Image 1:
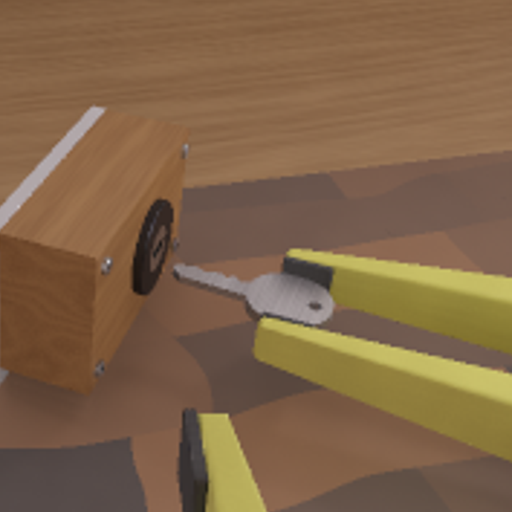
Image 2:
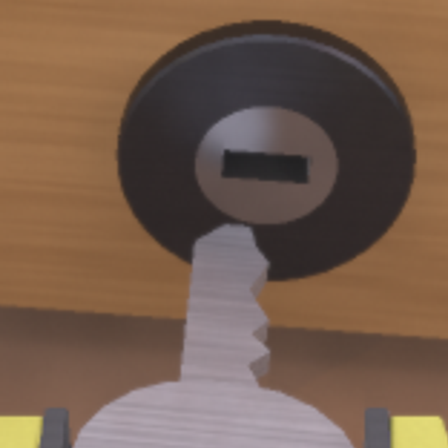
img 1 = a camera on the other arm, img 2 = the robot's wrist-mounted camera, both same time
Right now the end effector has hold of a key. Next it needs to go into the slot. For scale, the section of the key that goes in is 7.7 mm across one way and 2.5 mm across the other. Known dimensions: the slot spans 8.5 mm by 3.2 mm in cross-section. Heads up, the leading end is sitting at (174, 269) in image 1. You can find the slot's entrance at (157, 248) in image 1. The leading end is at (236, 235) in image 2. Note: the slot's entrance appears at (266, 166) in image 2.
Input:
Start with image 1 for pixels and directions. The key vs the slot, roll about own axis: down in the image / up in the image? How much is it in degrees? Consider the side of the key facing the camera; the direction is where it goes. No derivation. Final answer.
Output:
up, 1°
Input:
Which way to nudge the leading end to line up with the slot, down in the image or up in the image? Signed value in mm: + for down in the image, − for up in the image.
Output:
-4.7
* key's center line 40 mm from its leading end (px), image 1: (309, 309)
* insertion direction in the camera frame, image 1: [-0.92, -0.25, 0.31]
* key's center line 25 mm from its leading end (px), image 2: (222, 420)
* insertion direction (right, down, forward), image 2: [0.00, -0.56, 0.83]
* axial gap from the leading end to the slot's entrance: 6.1 mm
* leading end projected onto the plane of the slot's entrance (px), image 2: (238, 198)
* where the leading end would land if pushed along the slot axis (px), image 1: (154, 264)
